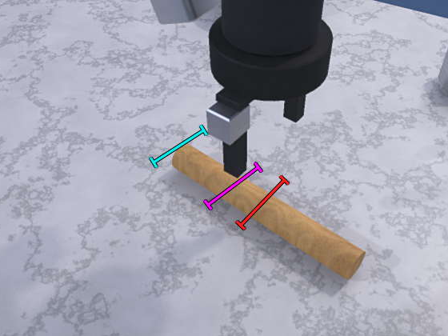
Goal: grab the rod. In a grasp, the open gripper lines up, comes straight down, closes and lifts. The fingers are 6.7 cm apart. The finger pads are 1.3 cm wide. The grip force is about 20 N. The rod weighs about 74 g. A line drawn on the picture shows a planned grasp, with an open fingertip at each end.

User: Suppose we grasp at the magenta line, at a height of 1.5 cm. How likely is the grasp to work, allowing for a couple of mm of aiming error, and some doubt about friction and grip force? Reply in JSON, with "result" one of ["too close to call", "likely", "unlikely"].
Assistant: {"result": "likely"}
